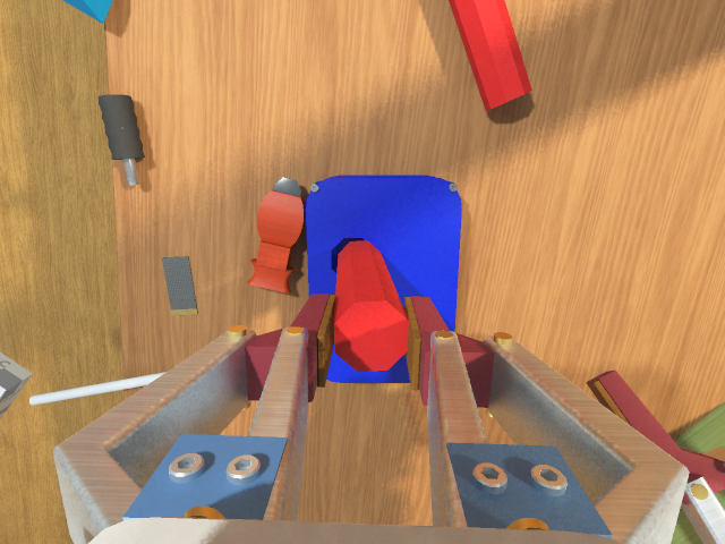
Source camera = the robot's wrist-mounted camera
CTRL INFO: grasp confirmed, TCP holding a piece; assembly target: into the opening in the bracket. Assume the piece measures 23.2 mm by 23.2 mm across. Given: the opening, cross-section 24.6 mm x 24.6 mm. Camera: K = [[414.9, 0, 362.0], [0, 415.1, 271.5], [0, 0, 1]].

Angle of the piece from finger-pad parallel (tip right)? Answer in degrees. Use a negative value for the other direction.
-4

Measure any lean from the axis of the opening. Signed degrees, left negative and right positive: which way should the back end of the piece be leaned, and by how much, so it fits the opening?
-3°

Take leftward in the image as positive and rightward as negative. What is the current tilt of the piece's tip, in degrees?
3°

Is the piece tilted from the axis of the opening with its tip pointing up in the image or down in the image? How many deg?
0°
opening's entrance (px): (353, 259)
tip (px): (359, 261)
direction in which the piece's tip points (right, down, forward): [-0.04, -0.25, 0.97]

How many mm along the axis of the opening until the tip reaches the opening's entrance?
Hard to tell when looking along the axis: probably 0 to 15 mm. A side view would help.
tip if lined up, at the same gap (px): (353, 261)
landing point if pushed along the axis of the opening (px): (359, 260)
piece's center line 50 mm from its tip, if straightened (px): (357, 288)
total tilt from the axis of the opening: 3°
